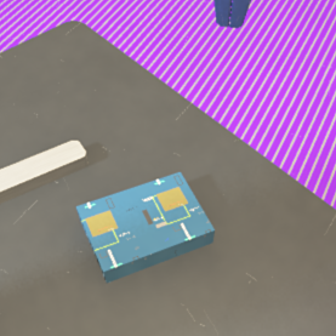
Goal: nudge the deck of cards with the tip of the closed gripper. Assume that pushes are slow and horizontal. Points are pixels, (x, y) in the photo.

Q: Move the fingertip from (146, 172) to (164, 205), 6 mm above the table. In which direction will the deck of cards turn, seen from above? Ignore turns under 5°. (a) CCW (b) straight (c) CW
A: c
